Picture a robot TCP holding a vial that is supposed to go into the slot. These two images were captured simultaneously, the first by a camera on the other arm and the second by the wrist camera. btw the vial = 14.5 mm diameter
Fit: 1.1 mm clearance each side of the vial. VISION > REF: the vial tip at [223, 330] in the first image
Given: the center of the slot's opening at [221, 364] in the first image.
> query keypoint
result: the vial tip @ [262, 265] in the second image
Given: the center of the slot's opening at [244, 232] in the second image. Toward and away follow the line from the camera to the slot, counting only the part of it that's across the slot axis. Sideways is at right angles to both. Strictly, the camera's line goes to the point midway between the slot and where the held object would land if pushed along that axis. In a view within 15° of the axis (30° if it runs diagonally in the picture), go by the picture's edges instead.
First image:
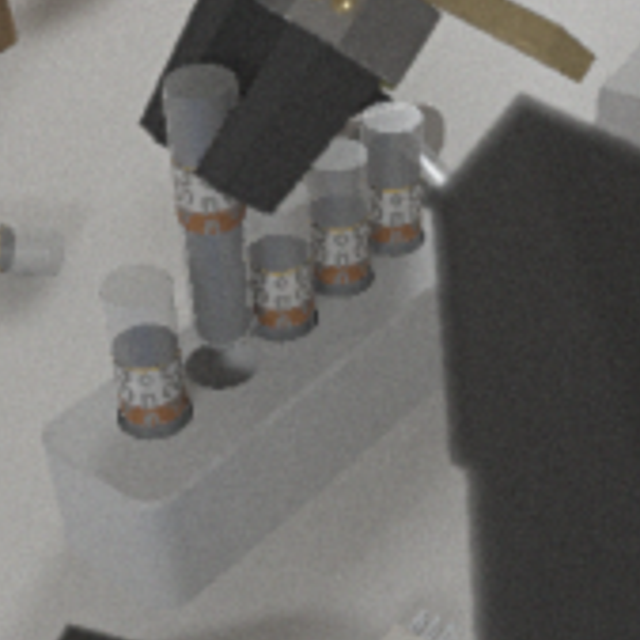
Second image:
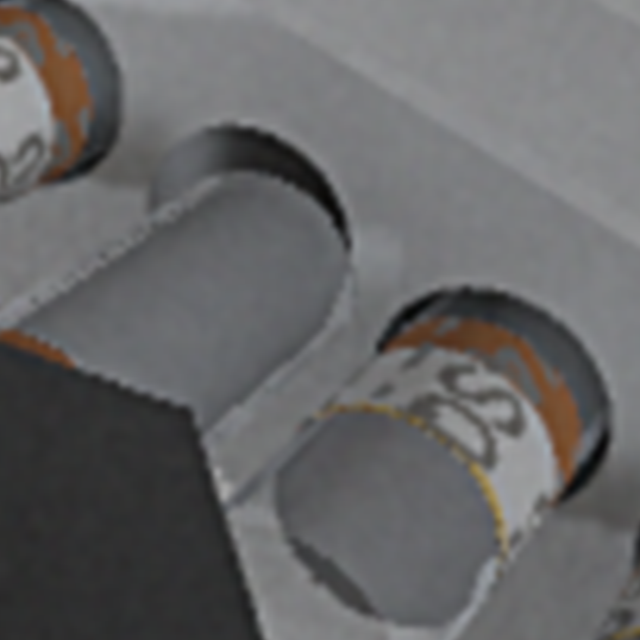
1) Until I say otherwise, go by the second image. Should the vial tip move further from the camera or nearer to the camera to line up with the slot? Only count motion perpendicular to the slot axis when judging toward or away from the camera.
further
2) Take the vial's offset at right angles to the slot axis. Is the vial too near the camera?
Yes
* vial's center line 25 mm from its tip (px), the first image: [214, 240]
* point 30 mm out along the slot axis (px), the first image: [210, 257]
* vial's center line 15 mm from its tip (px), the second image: [161, 341]
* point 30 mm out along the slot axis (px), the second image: [30, 384]
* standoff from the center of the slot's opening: 6.2 mm
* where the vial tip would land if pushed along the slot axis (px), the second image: [299, 237]
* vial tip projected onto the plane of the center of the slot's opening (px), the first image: [225, 351]
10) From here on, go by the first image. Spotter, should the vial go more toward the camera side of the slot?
Yes
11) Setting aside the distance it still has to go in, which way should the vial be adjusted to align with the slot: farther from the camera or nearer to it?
Nearer
